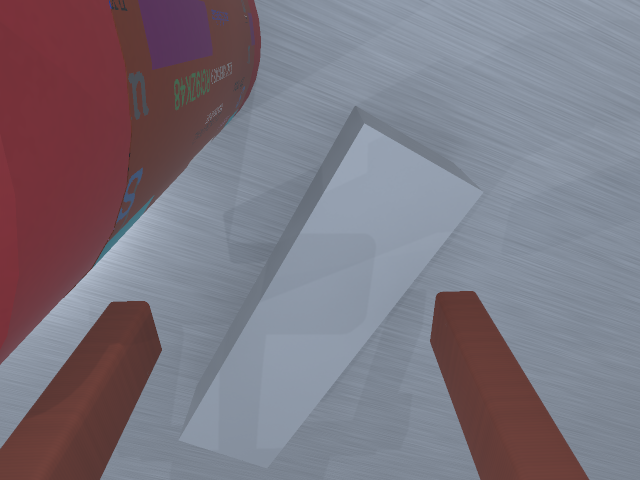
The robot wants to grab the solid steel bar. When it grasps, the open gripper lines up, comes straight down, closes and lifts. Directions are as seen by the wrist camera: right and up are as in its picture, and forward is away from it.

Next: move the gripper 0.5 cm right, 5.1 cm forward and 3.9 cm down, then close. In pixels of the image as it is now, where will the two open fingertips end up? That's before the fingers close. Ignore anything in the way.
[212, 387] and [411, 381]

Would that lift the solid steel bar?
No.

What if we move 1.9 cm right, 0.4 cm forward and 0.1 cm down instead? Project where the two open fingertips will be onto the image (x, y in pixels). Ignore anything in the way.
[218, 328] and [486, 320]

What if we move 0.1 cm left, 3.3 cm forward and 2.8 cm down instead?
[188, 378] and [407, 372]
